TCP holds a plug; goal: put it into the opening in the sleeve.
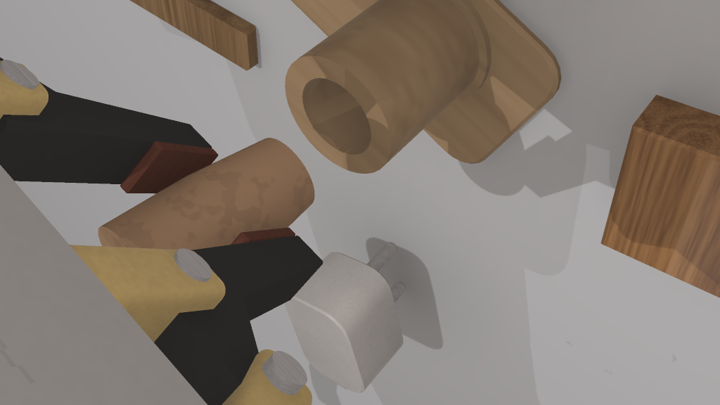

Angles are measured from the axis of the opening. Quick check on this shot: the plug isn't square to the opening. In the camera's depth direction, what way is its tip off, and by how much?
Toward the camera, 2°

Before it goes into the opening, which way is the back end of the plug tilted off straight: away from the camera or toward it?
The back end is tilted 2° away from the camera.

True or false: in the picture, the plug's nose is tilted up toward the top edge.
False

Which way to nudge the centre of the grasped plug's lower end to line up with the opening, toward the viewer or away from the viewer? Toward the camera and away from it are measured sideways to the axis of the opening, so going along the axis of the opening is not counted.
Away

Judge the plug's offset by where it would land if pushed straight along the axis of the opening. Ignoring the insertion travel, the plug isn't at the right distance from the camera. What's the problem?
It's too close to the camera.

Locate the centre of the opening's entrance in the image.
(335, 117)

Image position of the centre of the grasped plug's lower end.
(286, 173)

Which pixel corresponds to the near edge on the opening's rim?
(356, 100)

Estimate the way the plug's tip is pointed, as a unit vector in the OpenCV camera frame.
[0.68, -0.53, 0.50]

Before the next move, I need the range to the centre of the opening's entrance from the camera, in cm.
14.4 cm

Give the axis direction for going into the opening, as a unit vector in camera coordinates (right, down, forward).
[0.62, -0.59, 0.52]

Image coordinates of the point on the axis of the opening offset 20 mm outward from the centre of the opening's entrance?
(268, 172)

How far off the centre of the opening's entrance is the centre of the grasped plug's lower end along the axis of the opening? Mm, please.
22 mm

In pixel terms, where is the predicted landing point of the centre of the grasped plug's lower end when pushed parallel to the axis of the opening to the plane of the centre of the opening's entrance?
(364, 107)

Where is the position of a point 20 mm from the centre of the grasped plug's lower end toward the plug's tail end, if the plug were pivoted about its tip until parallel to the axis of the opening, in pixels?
(203, 243)
